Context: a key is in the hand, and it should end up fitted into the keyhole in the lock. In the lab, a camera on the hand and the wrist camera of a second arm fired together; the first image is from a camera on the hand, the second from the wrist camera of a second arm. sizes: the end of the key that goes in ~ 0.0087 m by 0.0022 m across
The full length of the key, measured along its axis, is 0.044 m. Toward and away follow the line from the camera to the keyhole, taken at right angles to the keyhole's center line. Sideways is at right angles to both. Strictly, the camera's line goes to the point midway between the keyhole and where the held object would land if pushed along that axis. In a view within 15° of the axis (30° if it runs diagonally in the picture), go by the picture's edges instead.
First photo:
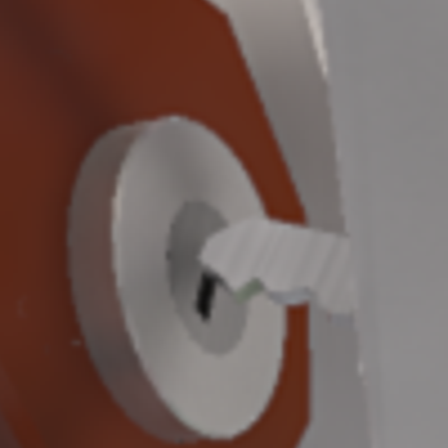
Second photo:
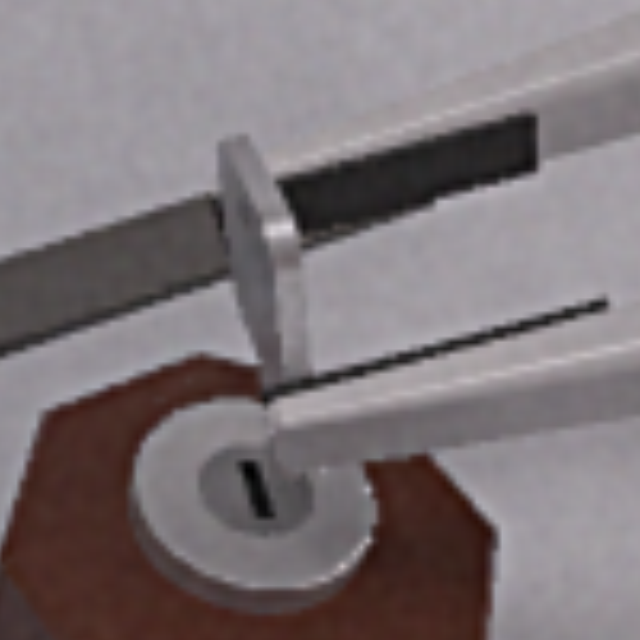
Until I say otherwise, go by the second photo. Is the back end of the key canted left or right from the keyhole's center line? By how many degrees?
left, 19 degrees
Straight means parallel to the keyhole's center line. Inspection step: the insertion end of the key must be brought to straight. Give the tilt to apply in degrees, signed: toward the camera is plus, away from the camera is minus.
-4°
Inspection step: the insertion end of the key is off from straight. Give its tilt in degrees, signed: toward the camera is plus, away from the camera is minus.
4°
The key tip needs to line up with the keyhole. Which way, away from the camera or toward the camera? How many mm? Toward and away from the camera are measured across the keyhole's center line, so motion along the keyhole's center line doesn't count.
toward, 1.6 mm
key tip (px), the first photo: (207, 254)
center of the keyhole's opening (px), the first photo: (209, 278)
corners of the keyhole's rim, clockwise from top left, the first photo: (211, 231), (224, 248), (207, 325), (193, 309)
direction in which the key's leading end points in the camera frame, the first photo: [-0.95, -0.23, 0.23]
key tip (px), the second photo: (284, 479)
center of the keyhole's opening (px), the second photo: (256, 489)
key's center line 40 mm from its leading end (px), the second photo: (256, 201)
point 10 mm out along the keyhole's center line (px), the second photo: (275, 435)
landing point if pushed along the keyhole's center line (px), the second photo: (281, 488)
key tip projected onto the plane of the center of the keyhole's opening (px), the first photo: (192, 257)
